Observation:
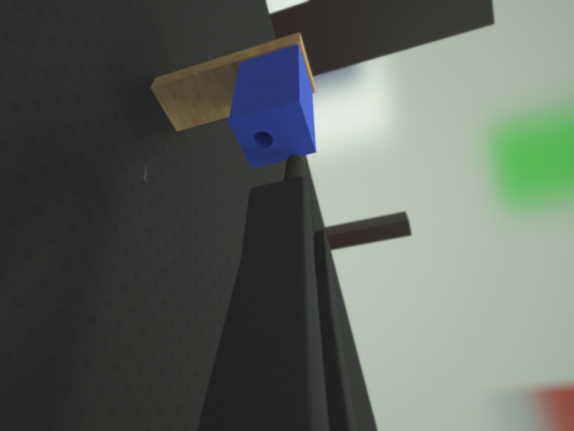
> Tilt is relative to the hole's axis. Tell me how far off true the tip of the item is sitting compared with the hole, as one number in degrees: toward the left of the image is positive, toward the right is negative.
-3.8°
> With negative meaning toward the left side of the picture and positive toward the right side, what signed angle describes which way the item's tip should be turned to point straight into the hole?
-3.8°
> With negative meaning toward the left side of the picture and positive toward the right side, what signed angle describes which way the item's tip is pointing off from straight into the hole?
+3.8°
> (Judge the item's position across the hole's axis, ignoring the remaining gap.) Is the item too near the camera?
No
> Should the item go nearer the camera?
Yes
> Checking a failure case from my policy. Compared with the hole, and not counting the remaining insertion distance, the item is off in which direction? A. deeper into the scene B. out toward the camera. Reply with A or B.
A
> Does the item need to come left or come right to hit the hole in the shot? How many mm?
Left, 14.1 mm
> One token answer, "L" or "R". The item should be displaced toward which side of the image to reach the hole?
L
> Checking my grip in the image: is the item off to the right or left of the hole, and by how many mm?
Right, 14.1 mm
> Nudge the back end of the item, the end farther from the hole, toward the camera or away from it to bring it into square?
Away from it
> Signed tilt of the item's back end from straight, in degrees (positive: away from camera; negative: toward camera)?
-10.5°
